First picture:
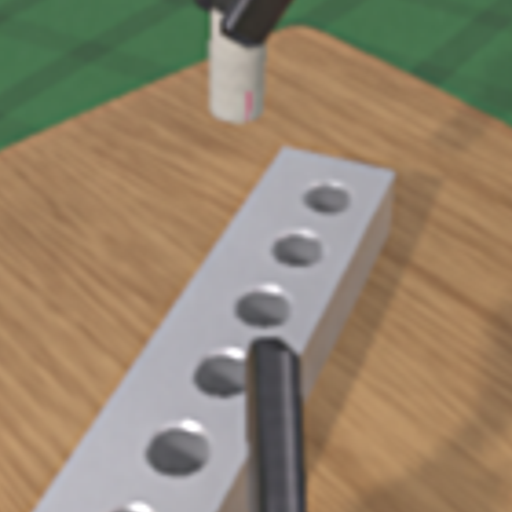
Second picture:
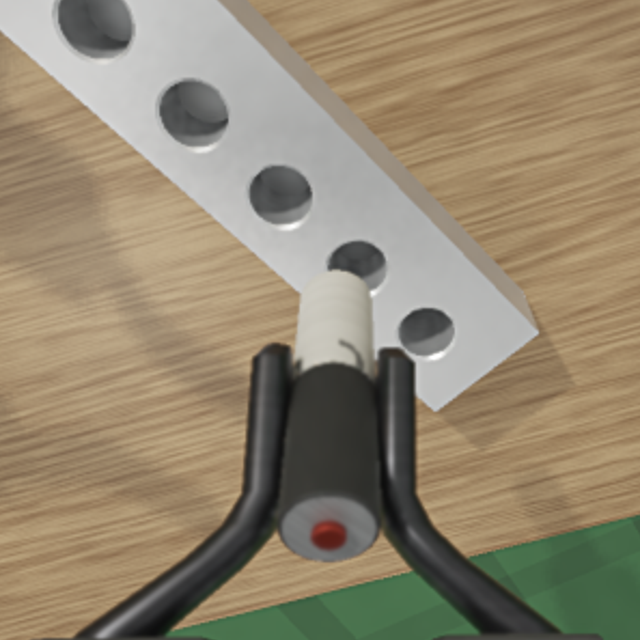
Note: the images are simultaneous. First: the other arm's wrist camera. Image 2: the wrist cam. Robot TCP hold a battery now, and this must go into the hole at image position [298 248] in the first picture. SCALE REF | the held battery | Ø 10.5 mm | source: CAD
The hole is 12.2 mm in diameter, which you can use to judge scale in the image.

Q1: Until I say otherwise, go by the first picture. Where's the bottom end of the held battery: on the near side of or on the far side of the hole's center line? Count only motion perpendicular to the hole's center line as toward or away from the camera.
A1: near side

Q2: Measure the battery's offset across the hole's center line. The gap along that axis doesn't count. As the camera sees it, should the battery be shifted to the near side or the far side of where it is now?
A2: the far side

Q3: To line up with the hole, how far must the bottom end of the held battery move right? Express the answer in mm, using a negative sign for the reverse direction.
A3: 13

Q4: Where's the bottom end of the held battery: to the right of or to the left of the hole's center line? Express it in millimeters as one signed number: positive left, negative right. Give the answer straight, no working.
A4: 13

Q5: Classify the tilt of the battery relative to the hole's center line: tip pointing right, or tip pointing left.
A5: left

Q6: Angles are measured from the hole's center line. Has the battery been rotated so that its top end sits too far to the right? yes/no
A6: yes

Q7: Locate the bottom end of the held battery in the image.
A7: (236, 110)

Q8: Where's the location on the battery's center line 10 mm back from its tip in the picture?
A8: (238, 64)

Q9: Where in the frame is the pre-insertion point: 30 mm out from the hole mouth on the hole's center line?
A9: (300, 137)

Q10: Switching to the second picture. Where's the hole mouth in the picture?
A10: (357, 269)

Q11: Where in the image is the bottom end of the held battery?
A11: (336, 300)

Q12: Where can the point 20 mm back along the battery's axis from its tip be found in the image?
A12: (334, 384)

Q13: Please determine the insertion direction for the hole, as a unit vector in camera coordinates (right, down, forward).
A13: [-0.07, -0.52, 0.85]

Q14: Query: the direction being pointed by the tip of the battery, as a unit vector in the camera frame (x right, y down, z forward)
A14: [-0.07, -0.57, 0.82]

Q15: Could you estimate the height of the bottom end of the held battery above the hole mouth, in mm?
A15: 43 mm

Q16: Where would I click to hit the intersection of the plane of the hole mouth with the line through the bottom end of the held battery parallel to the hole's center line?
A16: (341, 196)

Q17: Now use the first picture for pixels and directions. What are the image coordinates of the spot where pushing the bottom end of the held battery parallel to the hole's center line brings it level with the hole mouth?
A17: (240, 275)
